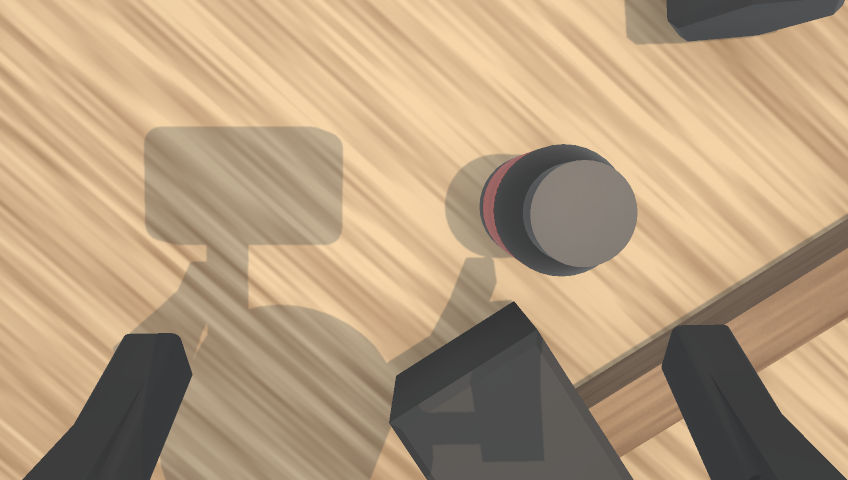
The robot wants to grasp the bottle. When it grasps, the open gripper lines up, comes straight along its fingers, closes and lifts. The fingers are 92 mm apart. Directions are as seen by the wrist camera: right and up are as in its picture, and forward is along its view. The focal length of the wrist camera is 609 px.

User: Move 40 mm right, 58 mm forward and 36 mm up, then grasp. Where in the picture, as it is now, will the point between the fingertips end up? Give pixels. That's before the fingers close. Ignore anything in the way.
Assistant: (564, 188)

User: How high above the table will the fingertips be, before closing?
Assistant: 64 mm

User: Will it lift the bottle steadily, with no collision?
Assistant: Yes

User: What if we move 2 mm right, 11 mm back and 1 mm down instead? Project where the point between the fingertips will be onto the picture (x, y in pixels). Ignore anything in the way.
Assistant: (435, 369)

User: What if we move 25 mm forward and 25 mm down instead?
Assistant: (426, 439)

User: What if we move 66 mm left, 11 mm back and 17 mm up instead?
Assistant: (49, 266)

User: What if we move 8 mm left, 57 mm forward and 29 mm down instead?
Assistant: (398, 416)

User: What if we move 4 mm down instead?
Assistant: (426, 372)

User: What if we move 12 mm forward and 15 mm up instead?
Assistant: (426, 270)

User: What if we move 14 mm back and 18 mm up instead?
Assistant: (426, 262)

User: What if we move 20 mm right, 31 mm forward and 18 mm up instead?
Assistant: (509, 255)
